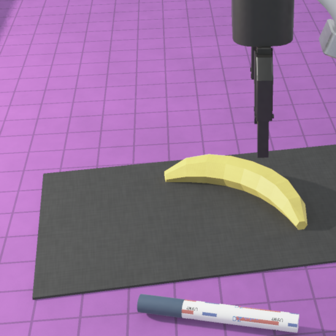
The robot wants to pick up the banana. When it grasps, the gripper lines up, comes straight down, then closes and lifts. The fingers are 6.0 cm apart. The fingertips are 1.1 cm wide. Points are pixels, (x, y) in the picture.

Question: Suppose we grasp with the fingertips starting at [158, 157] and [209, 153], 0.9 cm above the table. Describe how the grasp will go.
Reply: The fingers miss it, and close on air.
